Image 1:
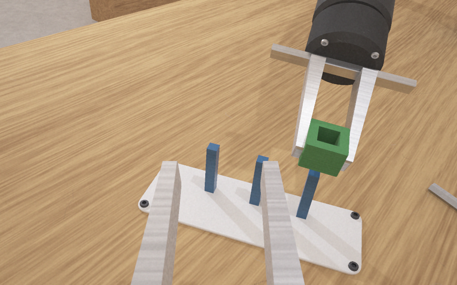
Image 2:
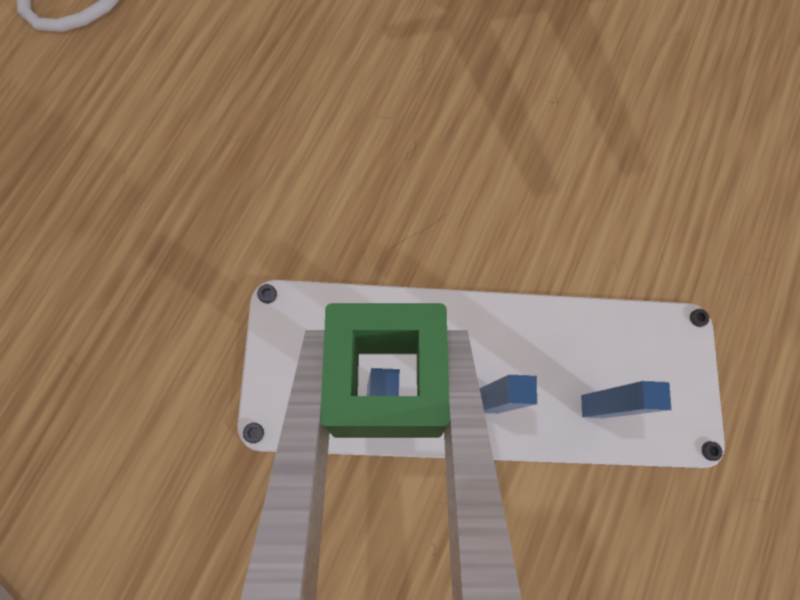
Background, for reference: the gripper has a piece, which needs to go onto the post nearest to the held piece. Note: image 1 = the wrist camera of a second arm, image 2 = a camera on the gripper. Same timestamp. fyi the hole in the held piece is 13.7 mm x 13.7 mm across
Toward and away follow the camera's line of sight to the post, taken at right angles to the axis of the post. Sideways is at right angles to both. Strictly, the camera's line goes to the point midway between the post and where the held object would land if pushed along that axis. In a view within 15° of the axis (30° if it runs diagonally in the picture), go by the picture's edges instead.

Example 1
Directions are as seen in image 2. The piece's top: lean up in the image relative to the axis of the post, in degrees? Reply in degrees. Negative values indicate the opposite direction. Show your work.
Bottom at (387, 383)
20 mm back along its center line: (385, 362)
If it were straight, that would be at (393, 372)
The difference has a component of 10.0 px up in the image
At about 4.95 px/mm, that's 10.0 / 4.95 = 2.0 mm
Its top leans asin(2.0 / 20) = 6° that way, so its bottom points down in the image
Final answer: +6
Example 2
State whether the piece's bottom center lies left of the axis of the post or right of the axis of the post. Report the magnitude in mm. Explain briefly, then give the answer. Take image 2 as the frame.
Bottom at (387, 383), post at (384, 382)
Gap along the axis ≈ 12.2 mm
Pushed straight on, it lands at (384, 388)
Its miss has a component of 0.1 px left
Scale that way ≈ 3.92 px/mm
Offset = 0.1 / 3.92 = 0.0 mm
Final answer: 0.0 mm
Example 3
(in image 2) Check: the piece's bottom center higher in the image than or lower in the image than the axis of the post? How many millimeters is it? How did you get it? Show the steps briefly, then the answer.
Bottom at (387, 383), post at (384, 382)
Gap along the axis ≈ 12.2 mm
Pushed straight on, it lands at (384, 388)
Its miss has a component of 5.4 px down in the image
Scale that way ≈ 3.94 px/mm
Offset = 5.4 / 3.94 = 1.4 mm
Final answer: lower, 1.4 mm
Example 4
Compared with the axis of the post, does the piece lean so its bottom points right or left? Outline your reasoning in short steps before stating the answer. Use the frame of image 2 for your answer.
Bottom at (387, 383)
20 mm back along its center line: (385, 362)
If it were straight, that would be at (393, 372)
The difference has a component of 7.7 px left
At about 4.95 px/mm, that's 7.7 / 4.95 = 1.6 mm
Its top leans asin(1.6 / 20) = 5° that way, so its bottom points right
Final answer: right
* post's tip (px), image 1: (314, 172)
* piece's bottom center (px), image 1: (319, 157)
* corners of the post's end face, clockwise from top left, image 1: (309, 167), (320, 170), (319, 177), (308, 174)
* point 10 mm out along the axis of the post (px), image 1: (318, 161)
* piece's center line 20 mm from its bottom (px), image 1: (328, 136)
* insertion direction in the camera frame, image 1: [-0.08, 0.78, 0.62]
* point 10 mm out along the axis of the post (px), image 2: (387, 378)
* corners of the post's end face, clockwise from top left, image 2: (371, 367), (399, 369), (398, 398), (369, 396)
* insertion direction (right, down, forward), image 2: [-0.08, 0.25, 0.97]
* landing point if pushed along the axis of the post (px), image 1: (314, 171)
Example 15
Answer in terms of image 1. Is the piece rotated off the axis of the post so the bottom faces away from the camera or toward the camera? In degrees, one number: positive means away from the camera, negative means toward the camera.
+5
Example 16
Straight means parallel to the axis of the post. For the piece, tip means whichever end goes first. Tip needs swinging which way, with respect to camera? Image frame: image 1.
Toward the camera.
